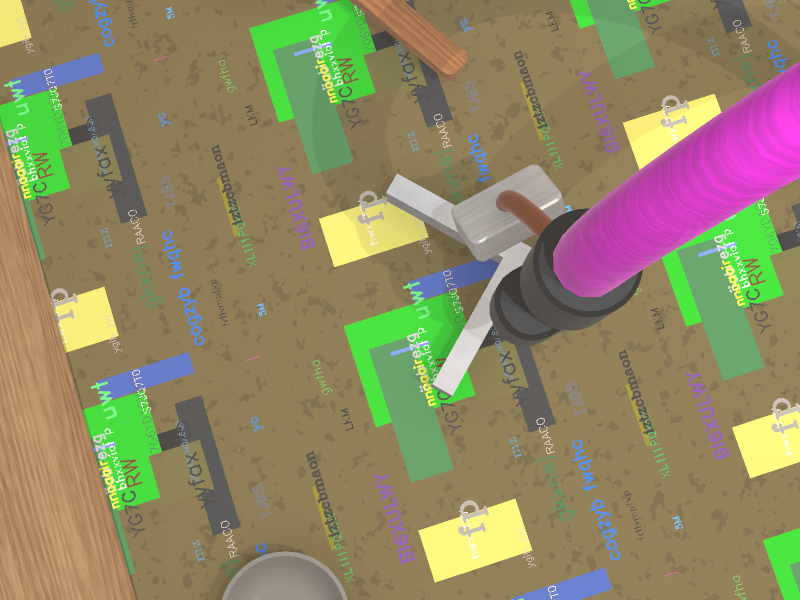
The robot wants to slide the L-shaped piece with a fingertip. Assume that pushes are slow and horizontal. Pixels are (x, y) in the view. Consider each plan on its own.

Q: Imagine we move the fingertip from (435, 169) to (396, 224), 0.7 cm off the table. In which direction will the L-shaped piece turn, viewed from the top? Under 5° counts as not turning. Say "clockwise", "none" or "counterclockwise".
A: counterclockwise

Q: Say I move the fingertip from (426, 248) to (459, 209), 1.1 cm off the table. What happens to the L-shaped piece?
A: It slides, and turns clockwise by about 20° (seen from above).

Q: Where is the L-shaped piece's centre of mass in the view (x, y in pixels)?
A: (467, 274)

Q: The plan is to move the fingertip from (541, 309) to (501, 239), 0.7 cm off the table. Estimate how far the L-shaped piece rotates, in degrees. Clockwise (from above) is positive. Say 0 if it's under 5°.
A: -20

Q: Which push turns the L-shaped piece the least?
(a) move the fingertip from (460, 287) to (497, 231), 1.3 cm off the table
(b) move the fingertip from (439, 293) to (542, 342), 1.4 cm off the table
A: (a)

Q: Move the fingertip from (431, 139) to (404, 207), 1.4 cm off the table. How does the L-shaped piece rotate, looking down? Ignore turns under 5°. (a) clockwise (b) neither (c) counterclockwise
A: c

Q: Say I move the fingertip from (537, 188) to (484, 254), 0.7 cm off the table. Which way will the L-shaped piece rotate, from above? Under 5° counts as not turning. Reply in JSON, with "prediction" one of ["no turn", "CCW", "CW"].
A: {"prediction": "no turn"}

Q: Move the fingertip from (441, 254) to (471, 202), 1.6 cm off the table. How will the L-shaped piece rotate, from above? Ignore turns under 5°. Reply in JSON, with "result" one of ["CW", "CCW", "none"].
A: {"result": "CW"}

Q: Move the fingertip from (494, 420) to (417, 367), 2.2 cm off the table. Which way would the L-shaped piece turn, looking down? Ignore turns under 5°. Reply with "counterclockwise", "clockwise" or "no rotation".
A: clockwise

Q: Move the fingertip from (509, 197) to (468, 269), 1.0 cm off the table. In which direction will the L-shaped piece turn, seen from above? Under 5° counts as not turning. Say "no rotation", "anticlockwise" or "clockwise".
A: no rotation
